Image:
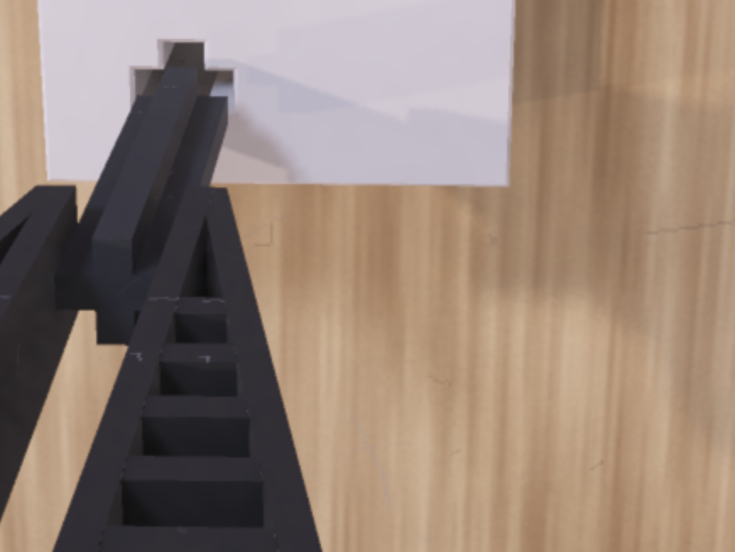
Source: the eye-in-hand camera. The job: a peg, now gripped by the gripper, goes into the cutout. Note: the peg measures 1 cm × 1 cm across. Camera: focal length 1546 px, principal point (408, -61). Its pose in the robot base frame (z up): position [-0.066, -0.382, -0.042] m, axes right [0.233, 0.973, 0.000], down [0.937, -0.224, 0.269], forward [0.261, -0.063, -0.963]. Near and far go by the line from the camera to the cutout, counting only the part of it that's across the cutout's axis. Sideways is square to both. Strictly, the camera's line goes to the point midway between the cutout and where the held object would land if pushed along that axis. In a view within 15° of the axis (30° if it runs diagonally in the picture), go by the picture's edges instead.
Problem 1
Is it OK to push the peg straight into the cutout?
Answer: Not yet. Move the peg 0.6 mm left. Then push it straight in.

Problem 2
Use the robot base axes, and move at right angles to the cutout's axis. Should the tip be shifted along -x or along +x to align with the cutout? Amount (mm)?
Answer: 0.1 mm -x

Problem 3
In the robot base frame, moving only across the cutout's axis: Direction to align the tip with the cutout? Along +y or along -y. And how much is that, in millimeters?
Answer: 0.7 mm -y

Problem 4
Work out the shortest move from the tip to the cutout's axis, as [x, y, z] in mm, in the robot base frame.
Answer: [-0.1, -0.7, 0.0]

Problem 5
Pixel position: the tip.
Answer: (182, 109)

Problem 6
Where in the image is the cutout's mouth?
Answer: (184, 90)

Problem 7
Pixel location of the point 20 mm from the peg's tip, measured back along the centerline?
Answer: (154, 186)

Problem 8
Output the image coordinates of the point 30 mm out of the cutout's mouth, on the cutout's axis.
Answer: (140, 204)

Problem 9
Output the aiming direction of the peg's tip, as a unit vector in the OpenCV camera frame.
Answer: [0.00, -0.27, 0.96]

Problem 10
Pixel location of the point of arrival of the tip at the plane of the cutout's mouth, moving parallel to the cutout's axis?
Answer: (190, 90)

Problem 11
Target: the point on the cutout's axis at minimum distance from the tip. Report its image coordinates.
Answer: (176, 109)

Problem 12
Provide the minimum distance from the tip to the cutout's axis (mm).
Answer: 0.7
